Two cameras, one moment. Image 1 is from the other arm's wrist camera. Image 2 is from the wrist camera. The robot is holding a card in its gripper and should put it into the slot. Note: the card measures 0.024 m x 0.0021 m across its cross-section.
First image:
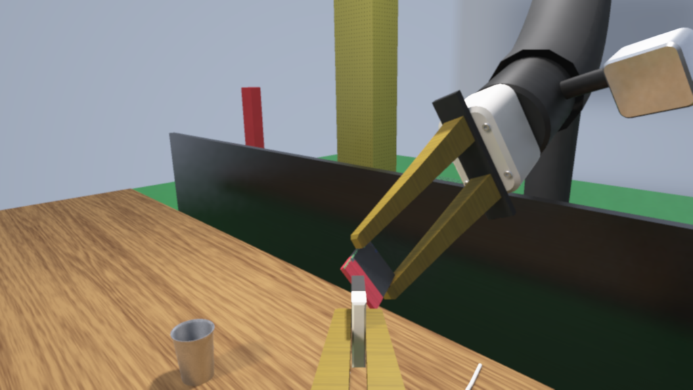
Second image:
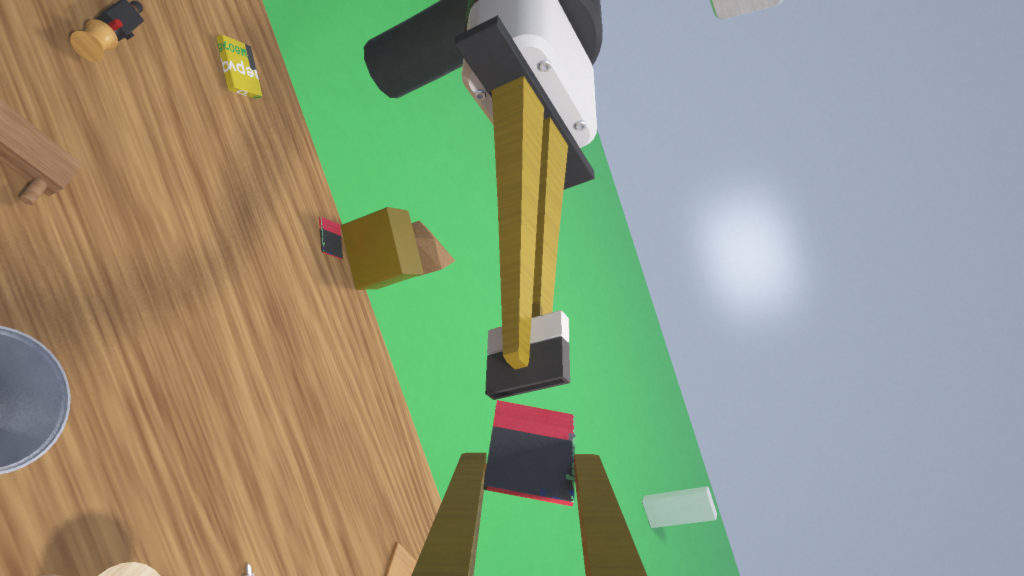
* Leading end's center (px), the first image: (358, 290)
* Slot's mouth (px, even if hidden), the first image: (357, 305)
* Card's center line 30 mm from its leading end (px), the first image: (378, 258)
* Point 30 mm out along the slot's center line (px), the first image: (356, 275)
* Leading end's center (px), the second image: (535, 409)
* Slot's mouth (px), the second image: (527, 388)
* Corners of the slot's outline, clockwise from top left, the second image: (490, 394), (561, 378), (565, 382), (494, 398)
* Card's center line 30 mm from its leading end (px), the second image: (528, 489)
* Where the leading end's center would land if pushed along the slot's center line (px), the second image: (535, 386)
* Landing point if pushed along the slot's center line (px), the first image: (358, 298)
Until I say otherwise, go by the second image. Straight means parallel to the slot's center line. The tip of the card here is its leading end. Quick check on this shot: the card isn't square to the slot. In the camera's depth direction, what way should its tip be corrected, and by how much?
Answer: Toward the camera, 22°
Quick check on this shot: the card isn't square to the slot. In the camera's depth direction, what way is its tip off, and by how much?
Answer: Away from the camera, 22°
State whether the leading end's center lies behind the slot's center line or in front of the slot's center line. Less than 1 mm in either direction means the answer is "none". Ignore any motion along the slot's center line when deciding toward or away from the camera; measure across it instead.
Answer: In front
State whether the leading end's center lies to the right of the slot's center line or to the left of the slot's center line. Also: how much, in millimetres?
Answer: Right, 3 mm
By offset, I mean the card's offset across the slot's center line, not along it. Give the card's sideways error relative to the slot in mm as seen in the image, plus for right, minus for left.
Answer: +3 mm
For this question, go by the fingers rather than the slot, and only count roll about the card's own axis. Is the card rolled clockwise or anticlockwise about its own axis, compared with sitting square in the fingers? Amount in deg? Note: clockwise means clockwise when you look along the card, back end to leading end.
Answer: Clockwise, 10°
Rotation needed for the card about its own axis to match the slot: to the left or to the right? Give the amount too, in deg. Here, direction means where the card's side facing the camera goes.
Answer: Left, 38°
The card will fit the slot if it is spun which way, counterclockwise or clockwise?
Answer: counterclockwise
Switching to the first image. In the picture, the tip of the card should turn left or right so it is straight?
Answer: right
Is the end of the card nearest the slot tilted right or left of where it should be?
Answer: left
